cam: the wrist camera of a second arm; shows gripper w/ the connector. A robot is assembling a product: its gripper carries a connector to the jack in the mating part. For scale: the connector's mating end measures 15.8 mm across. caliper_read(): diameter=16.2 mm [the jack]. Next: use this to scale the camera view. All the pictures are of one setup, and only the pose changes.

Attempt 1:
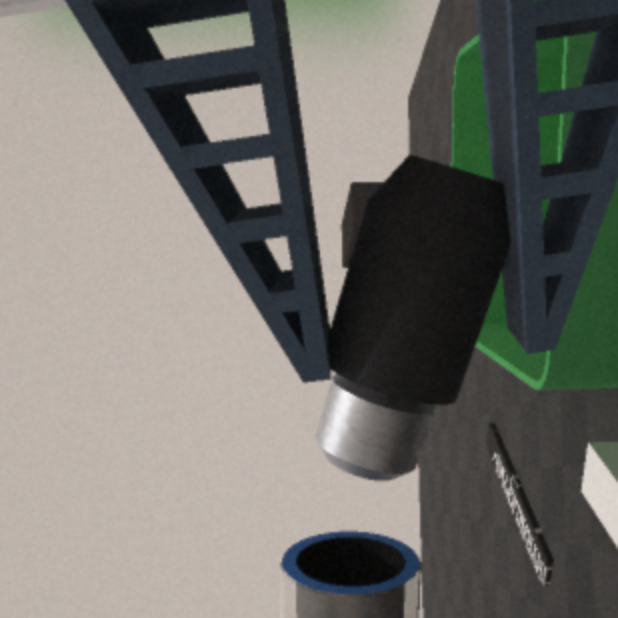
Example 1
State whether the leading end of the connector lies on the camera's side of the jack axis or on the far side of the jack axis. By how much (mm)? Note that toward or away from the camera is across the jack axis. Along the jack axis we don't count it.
6.3 mm to the far side
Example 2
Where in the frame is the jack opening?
(350, 560)

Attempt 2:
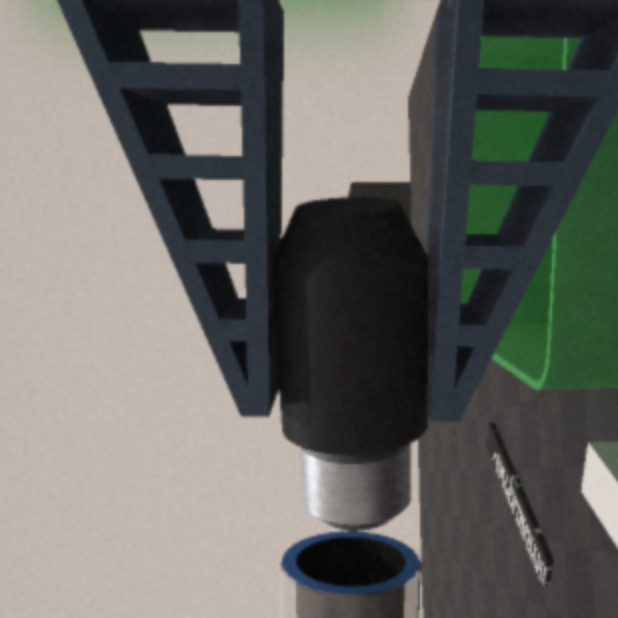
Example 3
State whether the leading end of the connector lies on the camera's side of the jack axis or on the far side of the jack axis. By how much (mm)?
1.7 mm to the far side
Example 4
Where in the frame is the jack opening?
(350, 560)
